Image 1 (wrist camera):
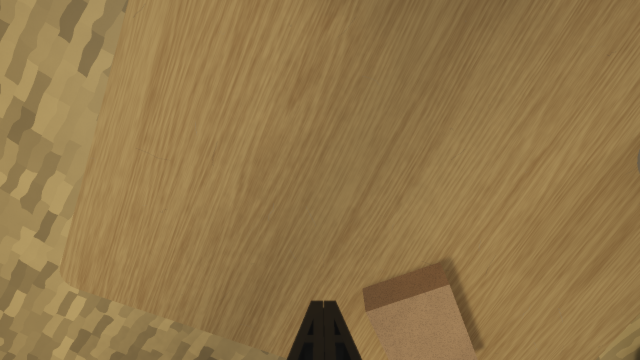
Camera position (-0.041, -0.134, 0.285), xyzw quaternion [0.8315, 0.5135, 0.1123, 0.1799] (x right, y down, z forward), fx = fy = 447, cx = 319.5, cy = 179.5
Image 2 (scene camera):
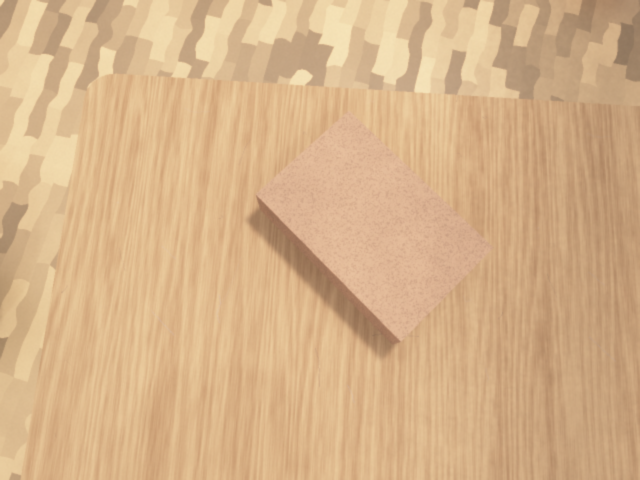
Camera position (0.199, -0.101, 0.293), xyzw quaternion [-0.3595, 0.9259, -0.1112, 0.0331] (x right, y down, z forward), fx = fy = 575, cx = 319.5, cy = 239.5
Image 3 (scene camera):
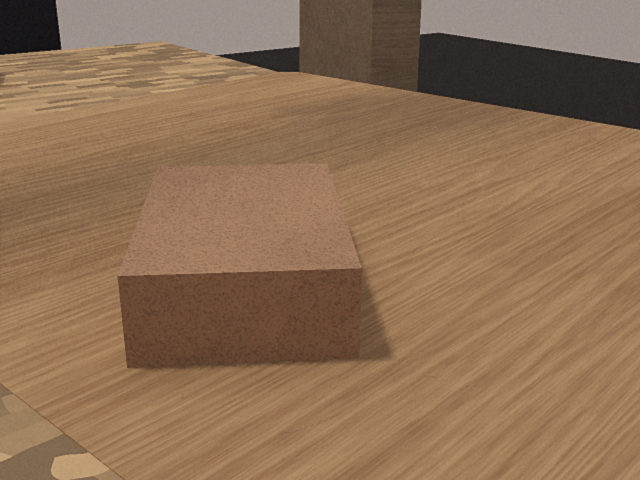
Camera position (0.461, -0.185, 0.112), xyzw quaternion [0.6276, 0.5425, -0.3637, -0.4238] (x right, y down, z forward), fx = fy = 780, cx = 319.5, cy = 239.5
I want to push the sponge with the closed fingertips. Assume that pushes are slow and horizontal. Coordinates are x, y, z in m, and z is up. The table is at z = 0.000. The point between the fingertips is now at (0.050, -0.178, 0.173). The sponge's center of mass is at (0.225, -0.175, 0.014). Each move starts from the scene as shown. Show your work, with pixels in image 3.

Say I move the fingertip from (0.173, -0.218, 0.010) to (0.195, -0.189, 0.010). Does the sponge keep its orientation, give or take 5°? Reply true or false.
Center of mass: (243, 248)
Path: (122, 210) to (198, 227)
Looking along the push, its line passes 0.015 m left of the center of mass.
Pushing on the left turns it clockwise.
Answer: false

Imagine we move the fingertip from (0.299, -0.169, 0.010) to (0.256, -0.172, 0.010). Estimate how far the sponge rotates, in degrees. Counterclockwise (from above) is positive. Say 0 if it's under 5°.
Center of mass: (243, 248)
Path: (284, 377) to (259, 298)
Looking along the push, its line passes 0.001 m right of the center of mass.
That leaves almost no lever to turn it.
Answer: 0

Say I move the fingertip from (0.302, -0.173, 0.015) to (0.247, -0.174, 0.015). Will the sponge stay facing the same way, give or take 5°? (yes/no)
Center of mass: (243, 248)
Path: (272, 368) to (249, 272)
The line of the push goes through the center of mass.
That leaves almost no lever to turn it.
Answer: yes

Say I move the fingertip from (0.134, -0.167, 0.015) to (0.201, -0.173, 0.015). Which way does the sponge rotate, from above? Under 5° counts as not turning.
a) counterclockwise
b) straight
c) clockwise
Center of mass: (243, 248)
Path: (248, 163) to (244, 217)
The line of the push goes through the center of mass.
That leaves almost no lever to turn it.
Answer: b
